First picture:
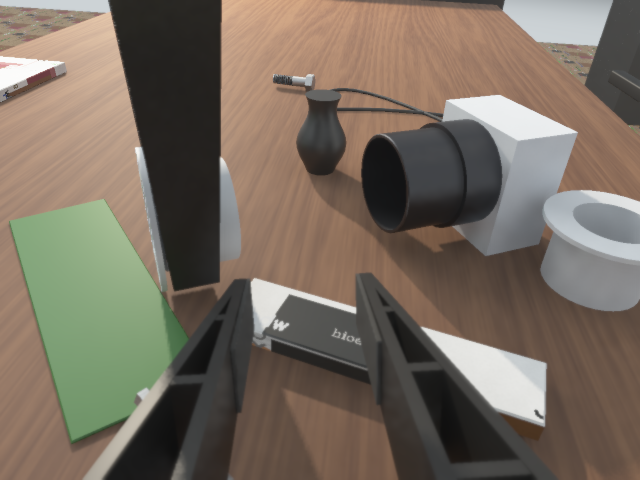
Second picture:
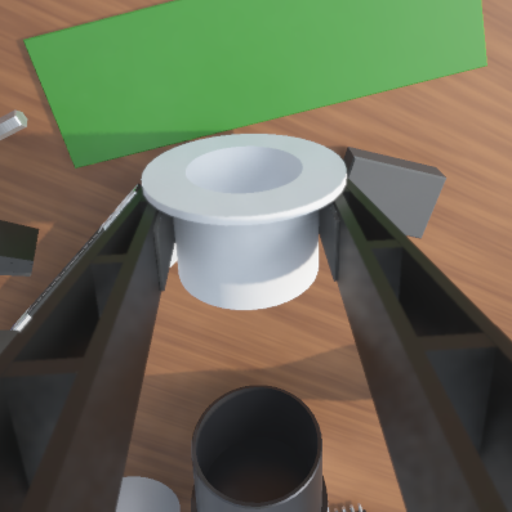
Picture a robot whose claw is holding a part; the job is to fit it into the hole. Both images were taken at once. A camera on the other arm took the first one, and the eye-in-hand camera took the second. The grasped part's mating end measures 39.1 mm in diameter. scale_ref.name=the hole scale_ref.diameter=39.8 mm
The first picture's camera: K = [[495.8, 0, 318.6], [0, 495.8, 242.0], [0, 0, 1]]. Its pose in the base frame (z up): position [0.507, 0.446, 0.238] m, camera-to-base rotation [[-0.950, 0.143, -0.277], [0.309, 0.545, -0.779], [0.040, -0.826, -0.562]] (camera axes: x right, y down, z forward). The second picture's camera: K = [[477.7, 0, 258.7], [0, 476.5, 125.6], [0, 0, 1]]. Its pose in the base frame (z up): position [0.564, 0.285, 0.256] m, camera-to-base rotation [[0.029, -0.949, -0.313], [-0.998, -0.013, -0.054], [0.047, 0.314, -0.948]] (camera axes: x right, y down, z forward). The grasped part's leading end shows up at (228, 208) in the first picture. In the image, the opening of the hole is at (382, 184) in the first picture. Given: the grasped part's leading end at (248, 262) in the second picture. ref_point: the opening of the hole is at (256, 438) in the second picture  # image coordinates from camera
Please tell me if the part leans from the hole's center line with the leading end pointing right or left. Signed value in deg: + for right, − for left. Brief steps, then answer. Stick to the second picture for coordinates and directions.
Leading end at (248, 262)
20 mm back along its center line: (245, 199)
If it were straight, that would be at (245, 199)
The difference has a component of 0.0 px right
At about 3.72 px/mm, that's 0.0 / 3.72 = 0.0 mm
Its tail end leans asin(0.0 / 20) = 0° that way
Answer: 0
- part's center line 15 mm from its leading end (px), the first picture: (188, 214)
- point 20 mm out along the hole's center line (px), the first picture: (339, 191)
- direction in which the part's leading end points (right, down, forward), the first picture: [0.93, -0.17, 0.33]
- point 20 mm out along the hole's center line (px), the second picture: (254, 390)
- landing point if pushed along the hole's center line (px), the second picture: (256, 437)
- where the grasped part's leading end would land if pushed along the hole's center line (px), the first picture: (382, 184)
